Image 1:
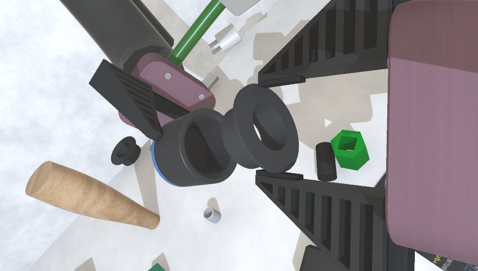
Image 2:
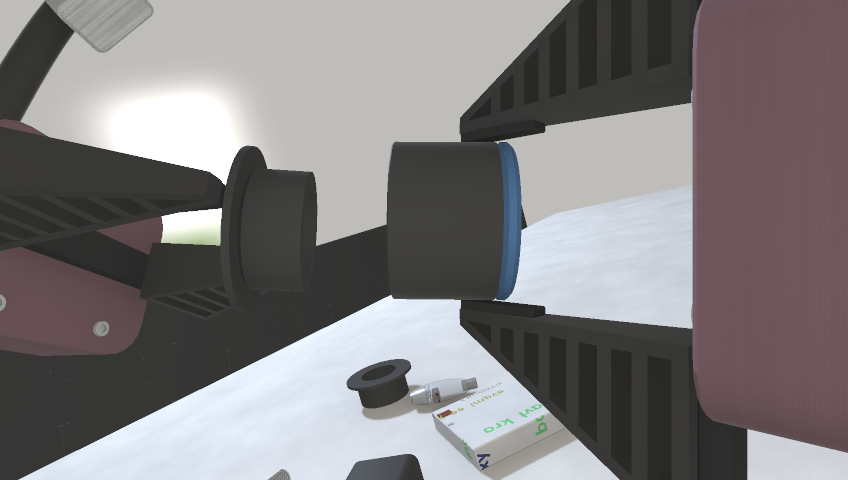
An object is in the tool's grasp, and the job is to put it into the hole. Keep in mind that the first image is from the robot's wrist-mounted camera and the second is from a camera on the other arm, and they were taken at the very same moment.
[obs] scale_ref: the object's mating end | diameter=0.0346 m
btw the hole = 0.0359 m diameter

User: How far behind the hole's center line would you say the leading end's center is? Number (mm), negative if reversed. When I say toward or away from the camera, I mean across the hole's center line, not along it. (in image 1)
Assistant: 3.5
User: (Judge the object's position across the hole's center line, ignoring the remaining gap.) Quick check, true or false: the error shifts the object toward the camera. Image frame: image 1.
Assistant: False
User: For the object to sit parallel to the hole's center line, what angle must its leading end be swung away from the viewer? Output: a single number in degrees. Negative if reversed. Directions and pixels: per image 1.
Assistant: 1.9
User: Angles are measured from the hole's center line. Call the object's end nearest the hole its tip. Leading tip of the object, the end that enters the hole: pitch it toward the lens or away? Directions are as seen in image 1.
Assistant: Away
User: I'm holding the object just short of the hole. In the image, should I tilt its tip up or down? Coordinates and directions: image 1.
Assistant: Up
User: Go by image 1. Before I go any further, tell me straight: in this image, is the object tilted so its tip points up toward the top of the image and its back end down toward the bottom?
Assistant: No
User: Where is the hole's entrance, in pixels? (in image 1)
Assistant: (212, 145)
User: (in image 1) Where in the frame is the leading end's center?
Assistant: (245, 137)
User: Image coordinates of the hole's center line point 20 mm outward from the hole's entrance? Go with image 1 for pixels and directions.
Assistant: (235, 138)
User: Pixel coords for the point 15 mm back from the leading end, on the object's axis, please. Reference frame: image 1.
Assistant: (266, 128)
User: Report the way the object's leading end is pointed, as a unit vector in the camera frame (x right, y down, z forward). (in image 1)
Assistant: [-0.68, 0.32, 0.66]
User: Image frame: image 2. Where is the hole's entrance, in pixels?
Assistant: (394, 220)
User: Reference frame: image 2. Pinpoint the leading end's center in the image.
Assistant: (309, 231)
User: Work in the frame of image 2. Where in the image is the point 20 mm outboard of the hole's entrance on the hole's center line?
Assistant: (326, 220)
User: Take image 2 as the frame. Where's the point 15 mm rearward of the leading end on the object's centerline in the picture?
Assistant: (256, 229)
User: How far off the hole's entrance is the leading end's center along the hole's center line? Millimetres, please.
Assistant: 24.5 mm
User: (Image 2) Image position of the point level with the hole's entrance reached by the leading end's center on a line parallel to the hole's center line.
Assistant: (393, 232)
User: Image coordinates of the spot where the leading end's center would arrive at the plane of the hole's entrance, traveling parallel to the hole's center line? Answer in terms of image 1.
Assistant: (216, 145)
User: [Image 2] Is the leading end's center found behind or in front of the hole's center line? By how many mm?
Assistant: In front, 1.3 mm
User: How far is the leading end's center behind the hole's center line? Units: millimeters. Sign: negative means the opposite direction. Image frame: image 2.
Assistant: -1.3
